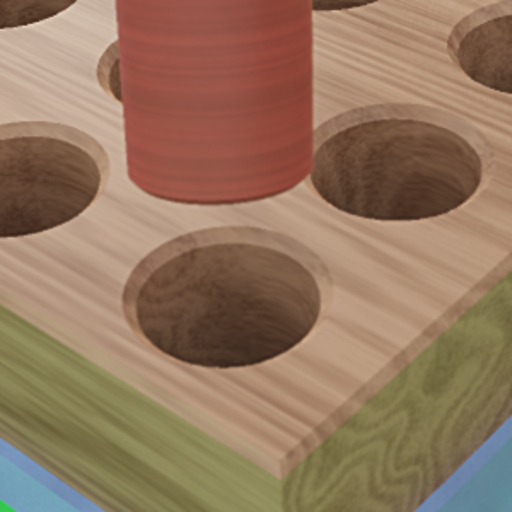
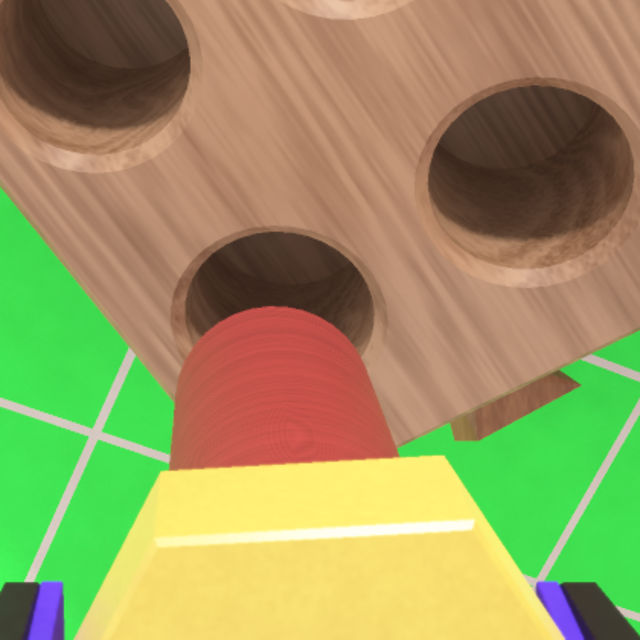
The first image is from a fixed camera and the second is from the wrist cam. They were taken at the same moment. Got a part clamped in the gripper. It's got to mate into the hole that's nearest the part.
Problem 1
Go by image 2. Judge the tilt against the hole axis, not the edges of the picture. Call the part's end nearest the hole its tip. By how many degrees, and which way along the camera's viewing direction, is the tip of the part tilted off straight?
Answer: 17° away from the camera
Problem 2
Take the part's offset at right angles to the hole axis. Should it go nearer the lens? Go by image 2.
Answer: No
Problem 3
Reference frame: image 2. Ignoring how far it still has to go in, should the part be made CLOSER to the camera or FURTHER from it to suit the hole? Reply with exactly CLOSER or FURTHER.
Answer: FURTHER
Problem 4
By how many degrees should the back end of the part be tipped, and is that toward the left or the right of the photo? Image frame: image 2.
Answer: 4°, toward the left.
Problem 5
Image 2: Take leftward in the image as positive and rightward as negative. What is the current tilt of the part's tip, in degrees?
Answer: 4°
